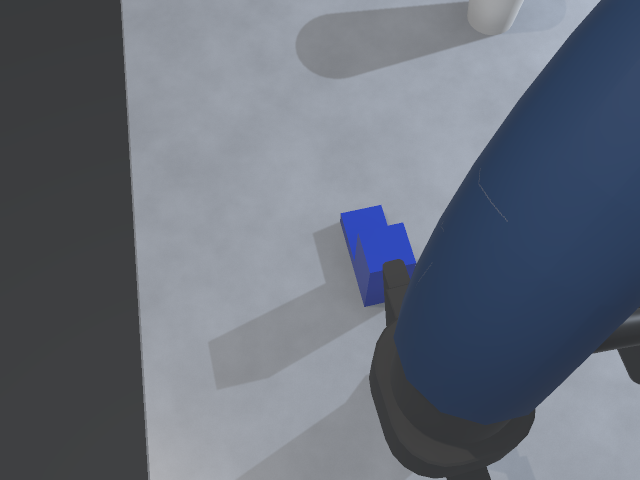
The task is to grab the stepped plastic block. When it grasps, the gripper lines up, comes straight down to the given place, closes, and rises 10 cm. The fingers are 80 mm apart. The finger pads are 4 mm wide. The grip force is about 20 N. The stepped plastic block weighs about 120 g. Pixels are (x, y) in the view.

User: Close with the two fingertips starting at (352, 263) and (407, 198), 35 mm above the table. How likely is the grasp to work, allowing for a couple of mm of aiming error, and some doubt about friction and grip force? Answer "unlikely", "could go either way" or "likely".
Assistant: unlikely
